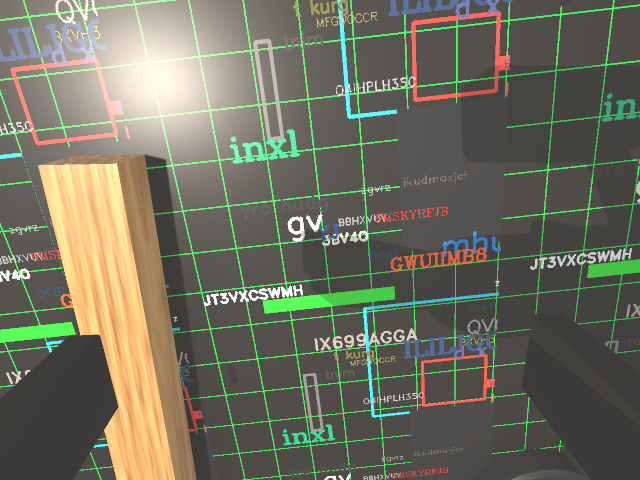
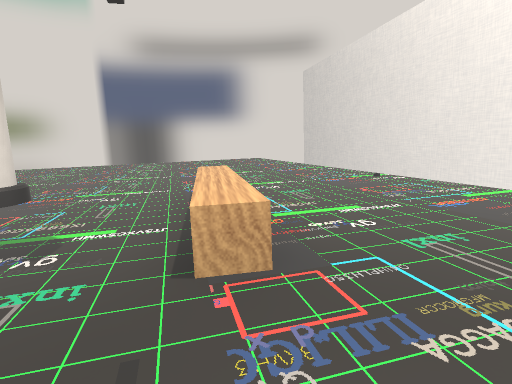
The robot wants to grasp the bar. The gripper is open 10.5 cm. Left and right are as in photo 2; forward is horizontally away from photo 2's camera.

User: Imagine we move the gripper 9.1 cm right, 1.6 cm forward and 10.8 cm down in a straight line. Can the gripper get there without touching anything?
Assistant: Yes
